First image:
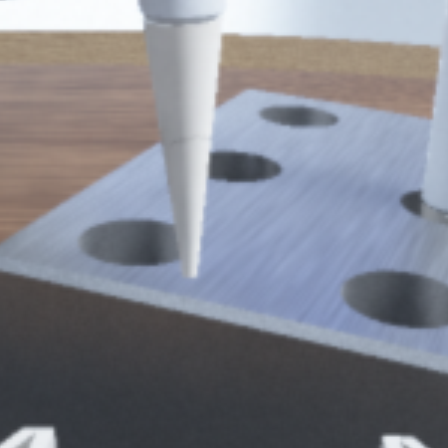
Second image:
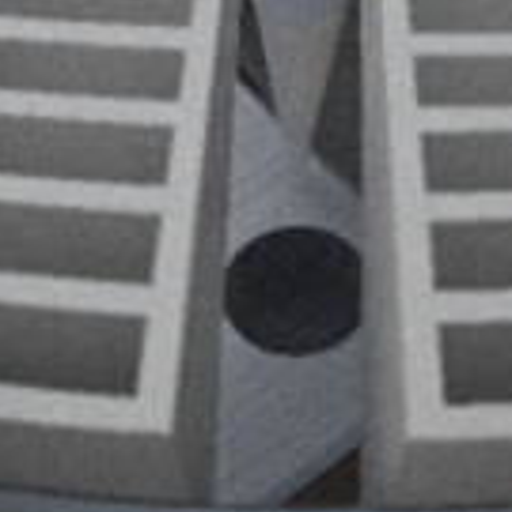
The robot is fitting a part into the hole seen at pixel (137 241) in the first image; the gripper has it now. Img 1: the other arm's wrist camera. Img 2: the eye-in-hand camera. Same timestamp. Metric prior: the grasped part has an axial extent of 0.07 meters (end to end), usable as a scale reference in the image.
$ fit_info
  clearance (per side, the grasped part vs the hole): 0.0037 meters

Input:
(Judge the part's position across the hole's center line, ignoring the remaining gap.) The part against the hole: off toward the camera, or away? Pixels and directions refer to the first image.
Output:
toward the camera
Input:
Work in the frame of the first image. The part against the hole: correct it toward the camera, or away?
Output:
away
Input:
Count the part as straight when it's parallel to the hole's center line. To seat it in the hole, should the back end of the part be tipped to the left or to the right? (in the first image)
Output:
right
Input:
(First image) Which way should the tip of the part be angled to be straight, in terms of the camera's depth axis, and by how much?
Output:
Toward the camera, 2°
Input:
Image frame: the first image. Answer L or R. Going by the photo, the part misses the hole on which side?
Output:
R
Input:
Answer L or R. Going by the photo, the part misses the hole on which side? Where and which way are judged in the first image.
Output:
R
